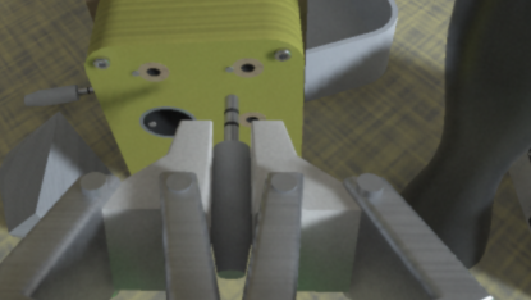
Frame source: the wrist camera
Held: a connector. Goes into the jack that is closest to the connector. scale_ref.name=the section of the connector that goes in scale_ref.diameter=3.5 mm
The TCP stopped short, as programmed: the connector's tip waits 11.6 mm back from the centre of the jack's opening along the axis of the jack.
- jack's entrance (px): (247, 67)
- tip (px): (231, 97)
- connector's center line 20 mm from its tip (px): (231, 174)
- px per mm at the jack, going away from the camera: 2.4
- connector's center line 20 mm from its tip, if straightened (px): (231, 174)
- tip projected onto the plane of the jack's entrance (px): (231, 59)

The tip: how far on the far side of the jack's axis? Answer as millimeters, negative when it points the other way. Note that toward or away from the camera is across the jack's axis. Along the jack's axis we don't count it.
-4

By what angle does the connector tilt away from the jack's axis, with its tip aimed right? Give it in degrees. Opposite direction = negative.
0

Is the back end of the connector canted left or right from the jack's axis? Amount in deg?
0°
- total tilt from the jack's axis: 0°
